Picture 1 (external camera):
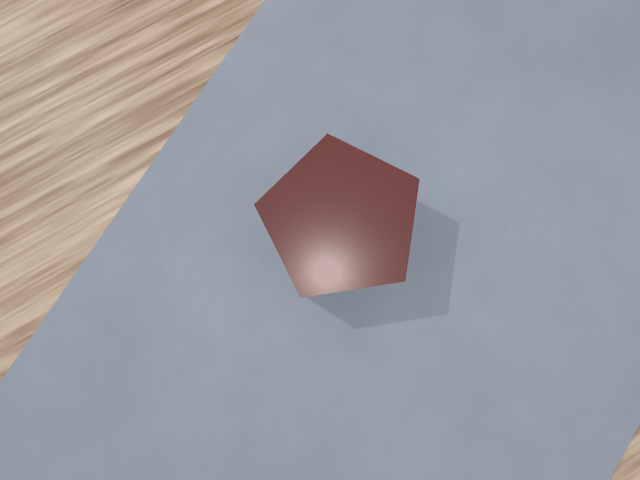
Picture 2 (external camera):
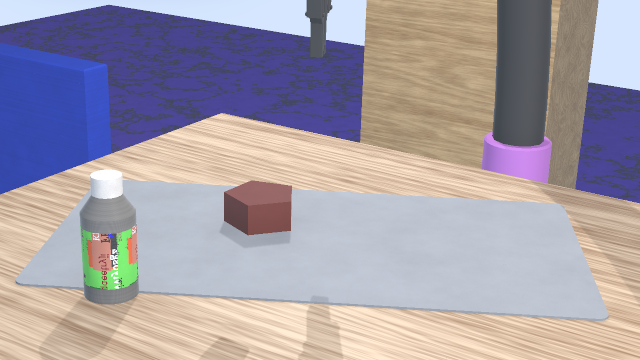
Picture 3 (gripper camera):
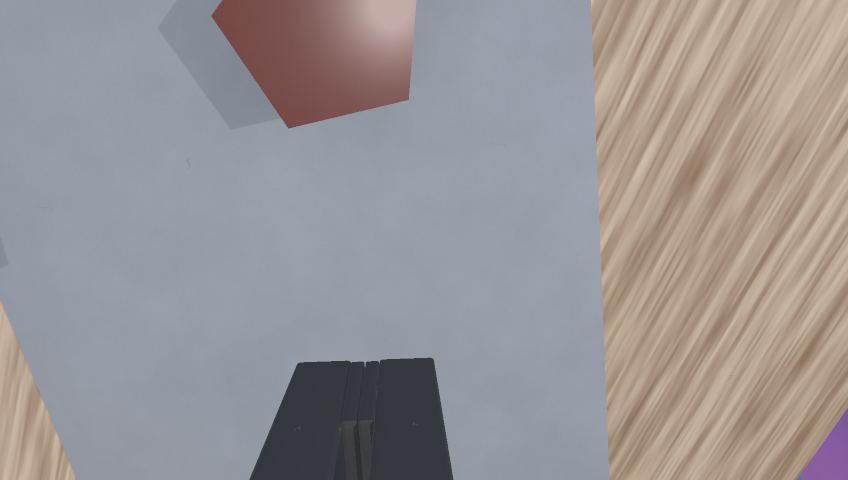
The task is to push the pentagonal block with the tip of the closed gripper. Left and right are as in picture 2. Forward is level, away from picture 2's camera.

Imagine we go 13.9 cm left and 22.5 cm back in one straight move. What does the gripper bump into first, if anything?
Nothing
